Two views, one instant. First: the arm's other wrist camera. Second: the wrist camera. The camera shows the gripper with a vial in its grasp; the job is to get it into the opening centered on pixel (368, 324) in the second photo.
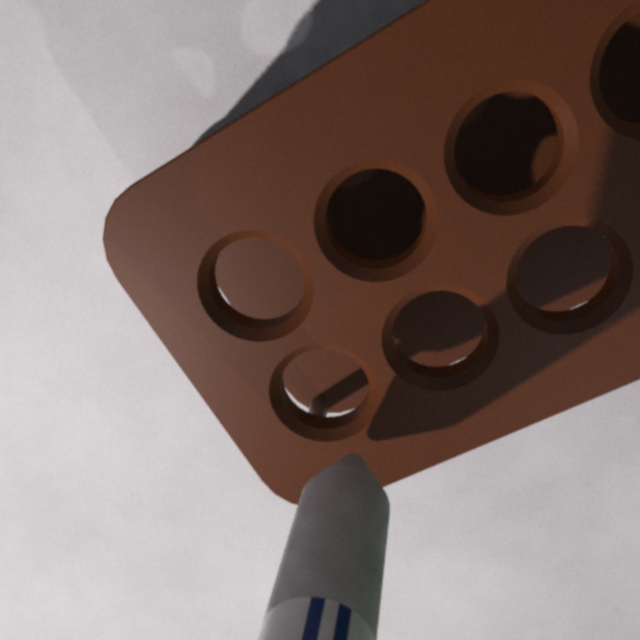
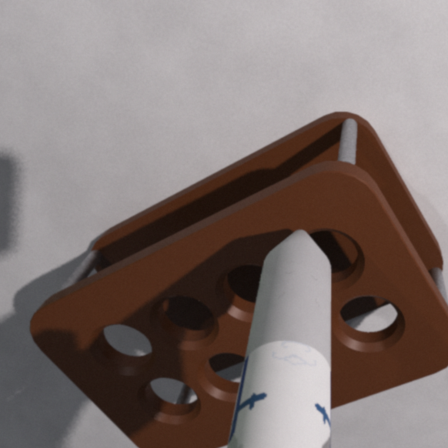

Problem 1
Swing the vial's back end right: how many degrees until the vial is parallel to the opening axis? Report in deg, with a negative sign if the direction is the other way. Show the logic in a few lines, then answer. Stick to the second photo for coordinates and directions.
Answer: Tip at (300, 236)
50 mm back along its center line: (285, 389)
If it were straight, that would be at (267, 384)
The difference has a component of 17.8 px right
At about 5.51 px/mm, that's 17.8 / 5.51 = 3.2 mm
Its back end leans asin(3.2 / 50) = 4° that way, so its tip points left
Answer: -4

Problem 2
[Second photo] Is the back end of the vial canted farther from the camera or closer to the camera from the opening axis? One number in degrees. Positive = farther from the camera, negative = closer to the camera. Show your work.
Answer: If it were straight, the vial would be seen about 33° from end-on
It's seen about 34° from end-on
Its back end leans 34 - 33 = 1° farther from the camera, so its tip points closer to the camera
Answer: 1

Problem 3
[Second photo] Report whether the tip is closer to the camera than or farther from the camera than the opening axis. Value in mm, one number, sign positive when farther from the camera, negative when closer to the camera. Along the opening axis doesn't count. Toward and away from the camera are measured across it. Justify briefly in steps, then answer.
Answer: The second photo: tip at (300, 236), opening at (368, 324)
The first photo: tip at (353, 462), opening at (255, 287)
Let g be the gap along the axis, d the offset away from the second photo's camera, and s the offset to the right in the second photo
s ≈ -21.5 mm
In the second photo it looks -22.2 mm out along the axis: 0.66 g + 0.75 d + 0.07 s = -22.2
In the first photo it looks 22.0 mm out along the axis: 0.38 g - 0.85 d + 0.37 s = 22.0
Solving: g = 5.8 mm, d = -32.7 mm
Answer: -32.7
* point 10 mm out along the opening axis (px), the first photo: (245, 307)
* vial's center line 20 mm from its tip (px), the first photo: (341, 524)
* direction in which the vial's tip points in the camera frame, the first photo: [0.14, -0.41, 0.90]
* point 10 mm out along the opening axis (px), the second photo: (368, 348)
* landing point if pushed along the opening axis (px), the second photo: (302, 224)
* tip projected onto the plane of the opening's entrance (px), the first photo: (355, 446)
